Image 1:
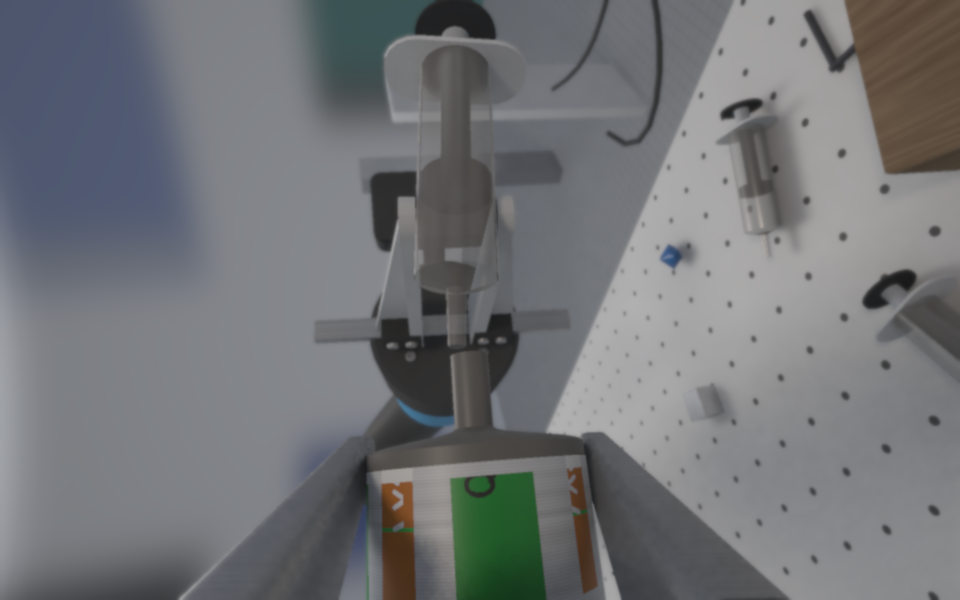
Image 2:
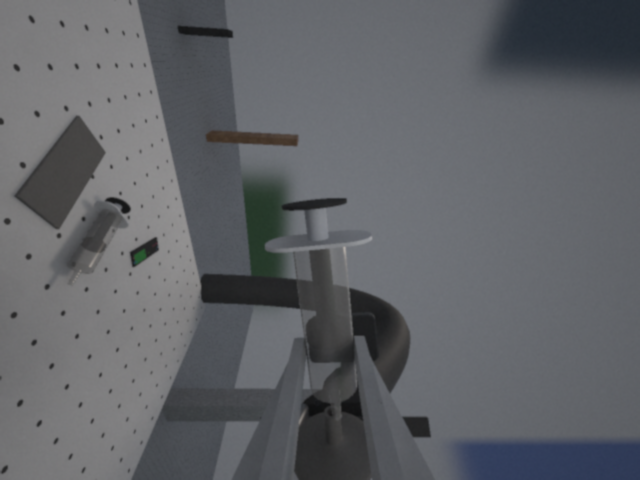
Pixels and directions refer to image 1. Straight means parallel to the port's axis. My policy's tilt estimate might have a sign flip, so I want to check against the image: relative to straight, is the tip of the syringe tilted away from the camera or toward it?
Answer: The tip is tilted toward the camera.
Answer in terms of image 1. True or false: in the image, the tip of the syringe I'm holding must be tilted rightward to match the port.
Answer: True
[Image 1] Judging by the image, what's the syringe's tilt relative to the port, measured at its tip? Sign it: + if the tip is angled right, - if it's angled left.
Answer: -3°
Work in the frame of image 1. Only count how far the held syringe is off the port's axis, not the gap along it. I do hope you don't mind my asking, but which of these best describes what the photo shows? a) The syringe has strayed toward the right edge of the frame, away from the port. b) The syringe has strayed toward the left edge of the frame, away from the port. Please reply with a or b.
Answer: b
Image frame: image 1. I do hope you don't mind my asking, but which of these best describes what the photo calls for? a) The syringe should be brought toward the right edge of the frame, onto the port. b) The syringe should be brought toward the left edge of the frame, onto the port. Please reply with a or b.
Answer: a
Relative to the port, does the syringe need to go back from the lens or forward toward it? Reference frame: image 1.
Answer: Forward toward the lens, 7.2 mm.
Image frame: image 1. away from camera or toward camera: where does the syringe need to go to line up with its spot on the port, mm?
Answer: toward camera, 7.2 mm
